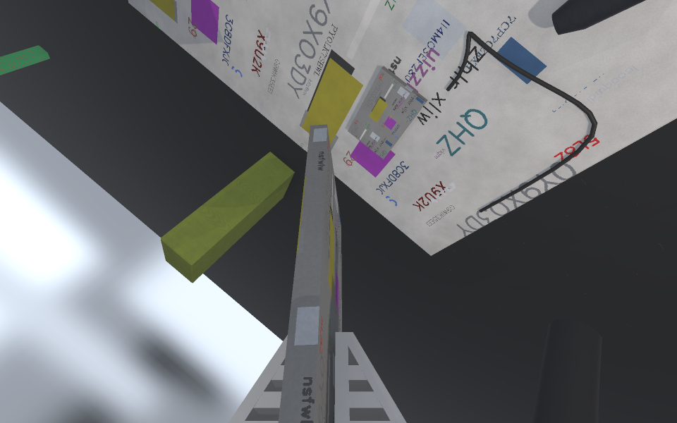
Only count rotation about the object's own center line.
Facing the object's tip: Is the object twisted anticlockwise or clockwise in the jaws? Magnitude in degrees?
5 deg clockwise
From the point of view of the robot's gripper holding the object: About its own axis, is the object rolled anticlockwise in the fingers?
yes
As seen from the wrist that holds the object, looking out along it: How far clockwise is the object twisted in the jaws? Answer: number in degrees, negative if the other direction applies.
-5
